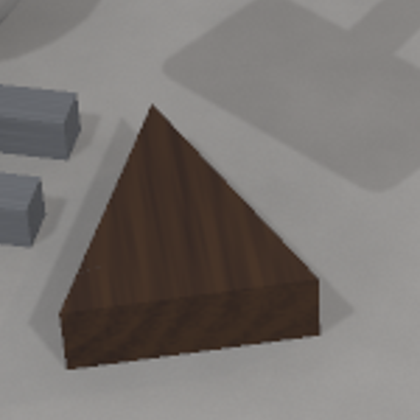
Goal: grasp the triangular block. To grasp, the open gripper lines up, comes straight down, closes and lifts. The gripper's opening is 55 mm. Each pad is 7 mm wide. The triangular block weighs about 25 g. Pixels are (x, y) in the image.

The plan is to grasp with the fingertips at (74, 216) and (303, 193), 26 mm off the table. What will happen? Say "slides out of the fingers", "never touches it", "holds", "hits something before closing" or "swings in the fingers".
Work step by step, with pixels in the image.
Way in: clear.
Between the pads: nothing. They close 7 mm short of it.
Answer: never touches it
